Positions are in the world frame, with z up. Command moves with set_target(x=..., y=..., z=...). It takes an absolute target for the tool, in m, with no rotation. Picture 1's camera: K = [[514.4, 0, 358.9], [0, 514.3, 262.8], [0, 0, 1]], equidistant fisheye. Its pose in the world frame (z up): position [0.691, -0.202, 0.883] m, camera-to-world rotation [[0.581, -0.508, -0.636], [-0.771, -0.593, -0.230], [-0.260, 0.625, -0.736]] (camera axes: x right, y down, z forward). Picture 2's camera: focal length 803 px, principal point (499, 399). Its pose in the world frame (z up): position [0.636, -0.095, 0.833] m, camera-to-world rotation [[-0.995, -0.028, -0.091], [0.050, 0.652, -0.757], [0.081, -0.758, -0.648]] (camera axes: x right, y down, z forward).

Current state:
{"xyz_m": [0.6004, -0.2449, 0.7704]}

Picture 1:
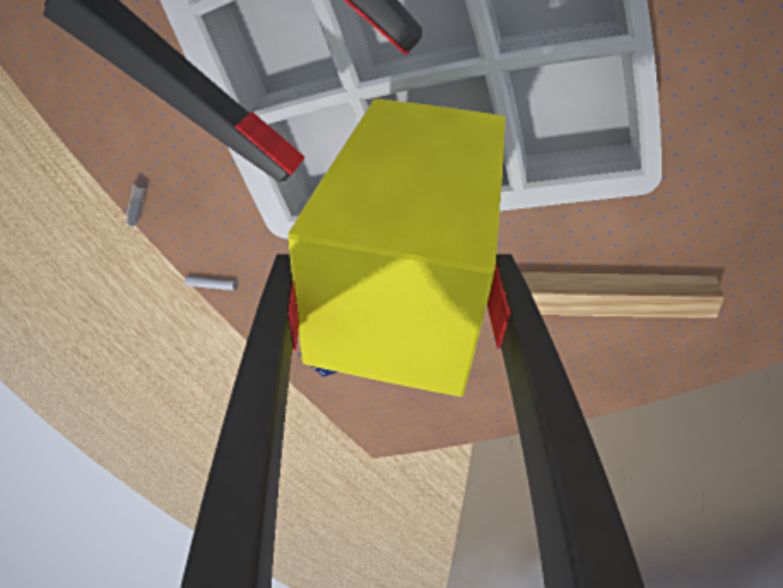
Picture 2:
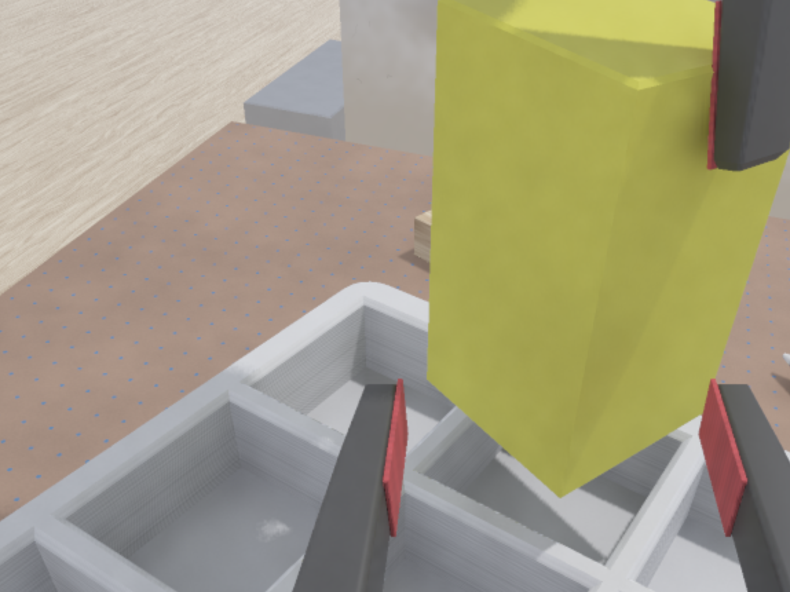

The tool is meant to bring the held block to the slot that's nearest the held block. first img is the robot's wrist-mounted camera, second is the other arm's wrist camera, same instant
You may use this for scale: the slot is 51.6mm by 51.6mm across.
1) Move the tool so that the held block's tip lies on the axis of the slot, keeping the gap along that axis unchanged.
set_target(x=0.5993, y=-0.2450, z=0.7704)
